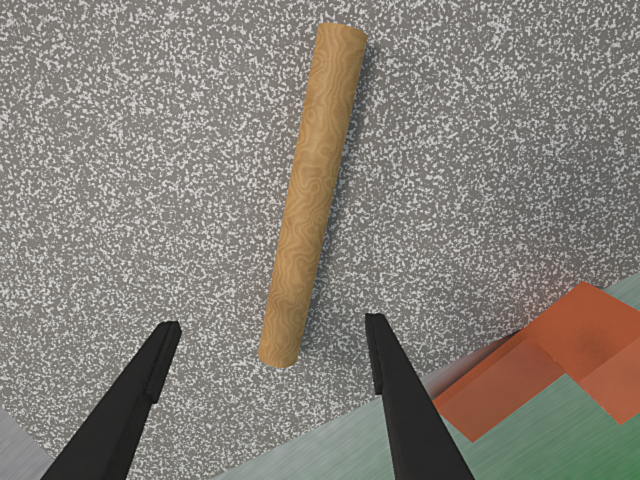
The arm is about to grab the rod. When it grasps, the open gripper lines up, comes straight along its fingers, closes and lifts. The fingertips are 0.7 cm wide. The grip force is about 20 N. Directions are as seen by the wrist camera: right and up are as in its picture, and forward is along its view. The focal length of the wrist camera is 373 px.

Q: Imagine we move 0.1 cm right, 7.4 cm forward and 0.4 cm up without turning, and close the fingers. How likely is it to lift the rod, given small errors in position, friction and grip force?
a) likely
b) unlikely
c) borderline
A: b

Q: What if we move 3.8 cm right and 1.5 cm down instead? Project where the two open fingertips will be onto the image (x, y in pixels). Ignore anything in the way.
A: (275, 363) and (459, 356)

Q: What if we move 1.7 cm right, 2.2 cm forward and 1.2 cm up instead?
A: (235, 288) and (395, 282)

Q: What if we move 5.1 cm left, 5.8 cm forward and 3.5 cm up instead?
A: (128, 239) and (260, 234)

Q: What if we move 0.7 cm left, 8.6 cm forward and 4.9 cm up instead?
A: (220, 216) and (337, 212)
